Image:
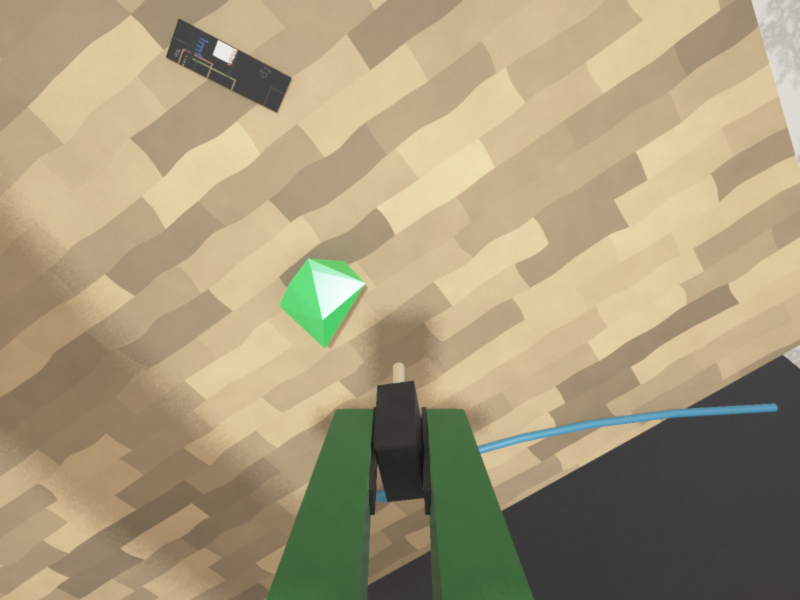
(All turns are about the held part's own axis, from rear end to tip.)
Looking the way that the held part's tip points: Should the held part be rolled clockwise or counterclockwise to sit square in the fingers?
clockwise
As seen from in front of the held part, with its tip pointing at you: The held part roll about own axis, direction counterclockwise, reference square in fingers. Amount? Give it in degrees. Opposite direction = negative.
-9
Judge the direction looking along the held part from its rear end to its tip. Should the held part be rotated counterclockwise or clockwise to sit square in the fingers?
clockwise
